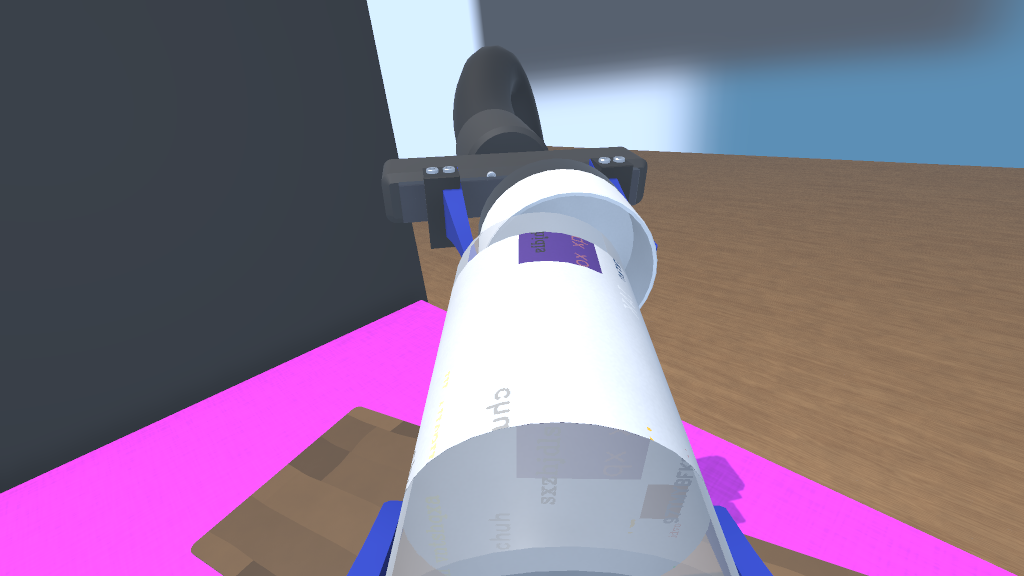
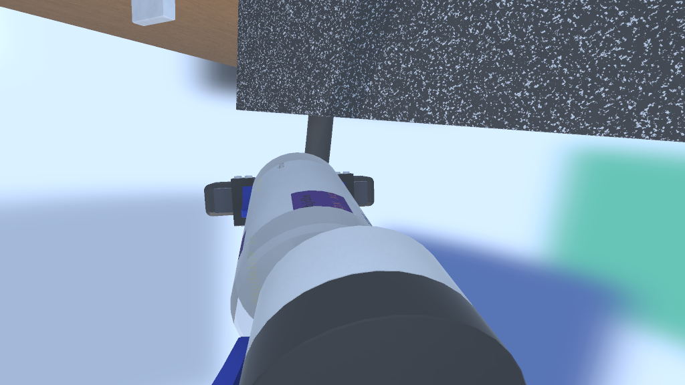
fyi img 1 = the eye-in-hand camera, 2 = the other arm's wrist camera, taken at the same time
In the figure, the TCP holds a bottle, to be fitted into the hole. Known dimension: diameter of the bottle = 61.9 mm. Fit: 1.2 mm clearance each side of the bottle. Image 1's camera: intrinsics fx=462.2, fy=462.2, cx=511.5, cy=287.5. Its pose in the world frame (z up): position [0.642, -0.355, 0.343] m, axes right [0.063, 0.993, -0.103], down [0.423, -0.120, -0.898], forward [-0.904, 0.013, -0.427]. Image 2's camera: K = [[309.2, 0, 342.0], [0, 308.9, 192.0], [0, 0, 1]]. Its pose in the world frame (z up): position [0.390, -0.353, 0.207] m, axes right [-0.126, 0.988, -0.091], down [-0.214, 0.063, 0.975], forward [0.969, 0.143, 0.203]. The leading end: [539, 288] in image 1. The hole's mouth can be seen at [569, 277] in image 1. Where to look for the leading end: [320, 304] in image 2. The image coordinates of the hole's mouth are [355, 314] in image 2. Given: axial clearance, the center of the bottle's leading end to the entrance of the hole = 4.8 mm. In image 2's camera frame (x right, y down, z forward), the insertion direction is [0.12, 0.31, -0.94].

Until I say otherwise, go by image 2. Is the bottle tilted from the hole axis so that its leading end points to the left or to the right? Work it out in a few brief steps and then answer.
Leading end at [320, 304]
50 mm back along its center line: [307, 238]
If it were straight, that would be at [315, 240]
The difference has a component of 8.4 px to the left
At about 1.98 px/mm, that's 8.4 / 1.98 = 4.2 mm
Its rear end leans asin(4.2 / 50) = 5° that way, so its leading end points to the right
So: Right

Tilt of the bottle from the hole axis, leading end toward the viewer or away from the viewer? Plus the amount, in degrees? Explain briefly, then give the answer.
Leading end at [320, 304]
50 mm back along its center line: [307, 238]
If it were straight, that would be at [315, 240]
The difference has a component of 3.8 px toward the viewer
At about 1.78 px/mm, that's 3.8 / 1.78 = 2.1 mm
Its rear end leans asin(2.1 / 50) = 2° that way, so its leading end points away from the viewer
So: 2 degrees away

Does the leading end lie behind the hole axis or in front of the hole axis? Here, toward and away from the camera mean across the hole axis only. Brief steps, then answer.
Image 2: leading end at [320, 304], hole at [355, 314]
Image 1: leading end at [539, 288], hole at [569, 277]
Let g be the gap along the axis, d the offset away from image 2's camera, and s the offset to the right in image 2
s ≈ -11.5 mm
In image 2 it looks 5.9 mm out along the axis: 0.65 g - 0.76 d - 0.06 s = 5.9
In image 1 it looks -11.4 mm across the axis (right is positive): 0.47 d + 0.88 s = -11.4
Solving: g = 4.8 mm, d = -2.7 mm
So: In front

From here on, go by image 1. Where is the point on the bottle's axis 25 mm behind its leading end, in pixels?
[542, 330]

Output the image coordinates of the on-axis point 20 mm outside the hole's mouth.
[579, 306]

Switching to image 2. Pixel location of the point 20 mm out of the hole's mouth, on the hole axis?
[347, 280]

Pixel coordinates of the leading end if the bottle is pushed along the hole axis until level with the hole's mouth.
[321, 313]

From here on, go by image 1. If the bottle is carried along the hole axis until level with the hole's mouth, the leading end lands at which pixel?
[537, 281]

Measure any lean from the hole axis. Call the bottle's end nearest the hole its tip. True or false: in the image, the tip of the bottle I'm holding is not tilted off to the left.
True

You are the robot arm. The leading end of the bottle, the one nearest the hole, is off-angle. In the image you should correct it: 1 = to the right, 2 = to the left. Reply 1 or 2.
2

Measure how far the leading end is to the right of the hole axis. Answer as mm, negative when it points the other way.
-11.6
